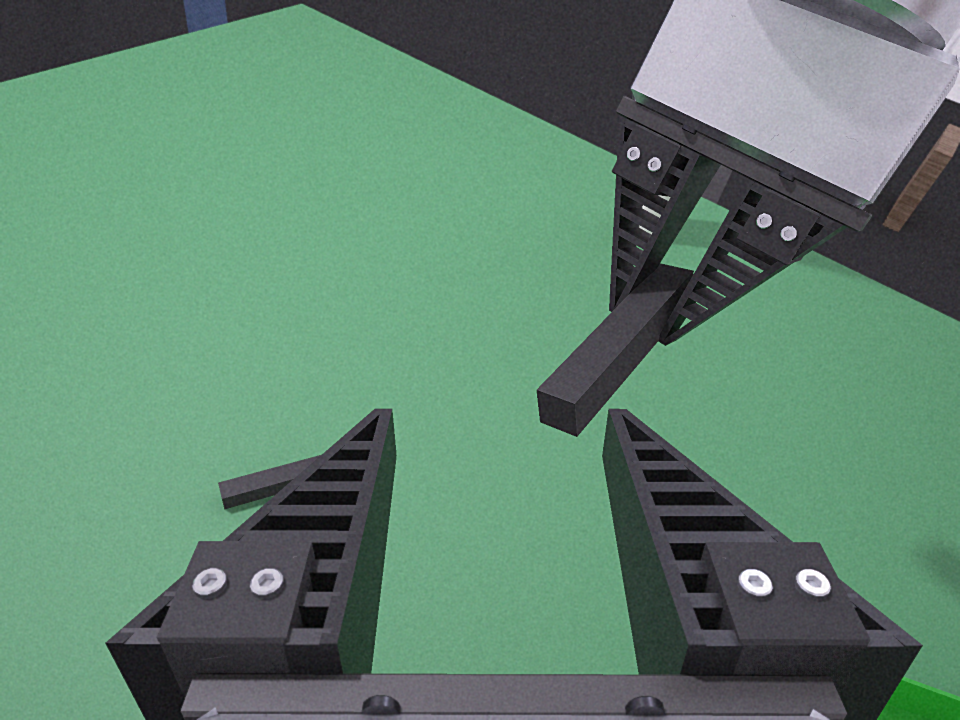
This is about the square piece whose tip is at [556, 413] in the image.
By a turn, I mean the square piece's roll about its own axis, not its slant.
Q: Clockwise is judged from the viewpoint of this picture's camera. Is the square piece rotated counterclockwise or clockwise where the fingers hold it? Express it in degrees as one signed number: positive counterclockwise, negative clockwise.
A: +18
